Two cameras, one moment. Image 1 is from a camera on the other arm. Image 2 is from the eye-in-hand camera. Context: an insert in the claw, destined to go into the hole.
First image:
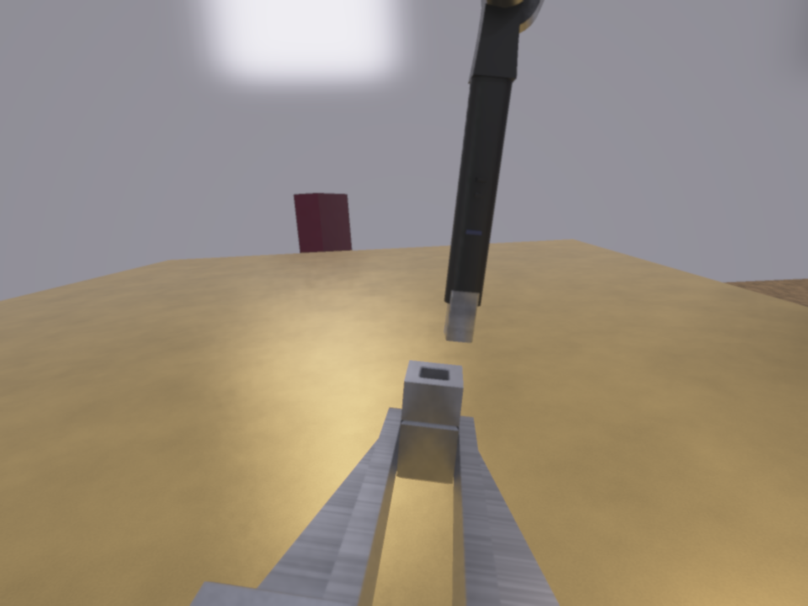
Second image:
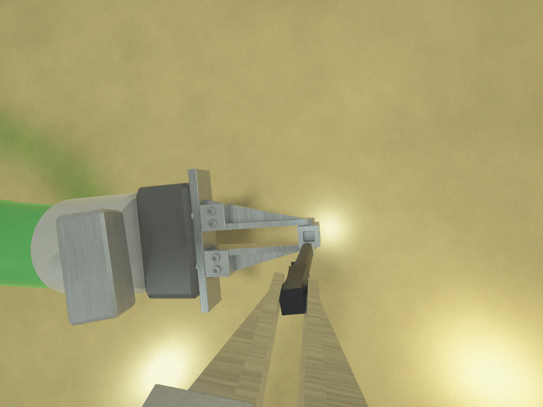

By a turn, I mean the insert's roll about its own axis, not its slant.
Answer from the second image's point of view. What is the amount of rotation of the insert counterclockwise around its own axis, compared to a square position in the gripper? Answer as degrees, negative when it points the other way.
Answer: 17
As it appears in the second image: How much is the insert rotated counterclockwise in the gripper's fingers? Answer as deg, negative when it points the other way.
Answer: 17
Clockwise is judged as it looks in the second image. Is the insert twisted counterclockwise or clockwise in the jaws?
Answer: counterclockwise
